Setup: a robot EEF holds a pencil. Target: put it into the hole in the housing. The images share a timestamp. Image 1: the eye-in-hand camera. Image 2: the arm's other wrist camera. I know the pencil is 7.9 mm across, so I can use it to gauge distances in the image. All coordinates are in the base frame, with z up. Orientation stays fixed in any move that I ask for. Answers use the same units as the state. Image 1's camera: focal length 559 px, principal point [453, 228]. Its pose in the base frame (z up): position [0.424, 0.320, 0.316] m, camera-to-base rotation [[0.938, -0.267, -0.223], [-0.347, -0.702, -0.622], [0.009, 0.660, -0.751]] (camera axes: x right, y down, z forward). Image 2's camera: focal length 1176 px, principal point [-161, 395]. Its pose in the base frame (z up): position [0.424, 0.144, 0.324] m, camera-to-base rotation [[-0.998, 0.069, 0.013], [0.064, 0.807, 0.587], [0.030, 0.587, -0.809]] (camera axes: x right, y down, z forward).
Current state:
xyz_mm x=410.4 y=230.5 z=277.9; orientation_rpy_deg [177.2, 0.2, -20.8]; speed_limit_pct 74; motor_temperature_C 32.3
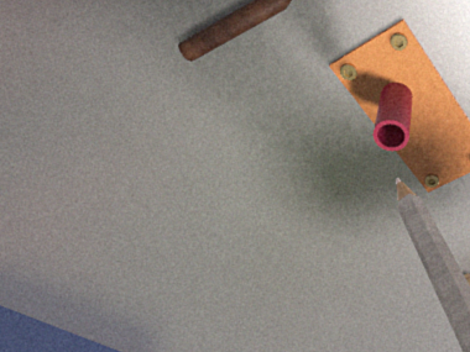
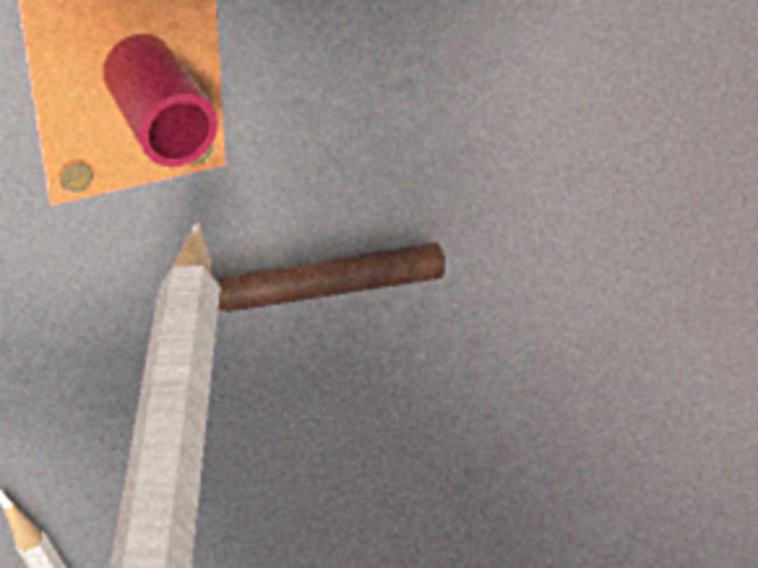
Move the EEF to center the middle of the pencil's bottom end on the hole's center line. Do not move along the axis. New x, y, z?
x=405.5 y=229.3 z=277.9
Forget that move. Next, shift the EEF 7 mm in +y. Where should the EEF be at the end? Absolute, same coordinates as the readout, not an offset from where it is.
x=410.4 y=237.5 z=277.9
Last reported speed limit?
74%
